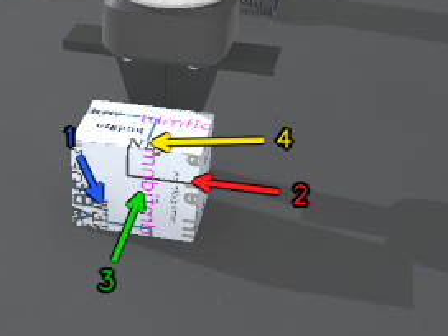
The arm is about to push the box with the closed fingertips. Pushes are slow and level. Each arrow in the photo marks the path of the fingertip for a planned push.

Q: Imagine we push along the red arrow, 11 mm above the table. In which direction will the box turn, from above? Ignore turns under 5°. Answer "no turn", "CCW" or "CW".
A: CCW
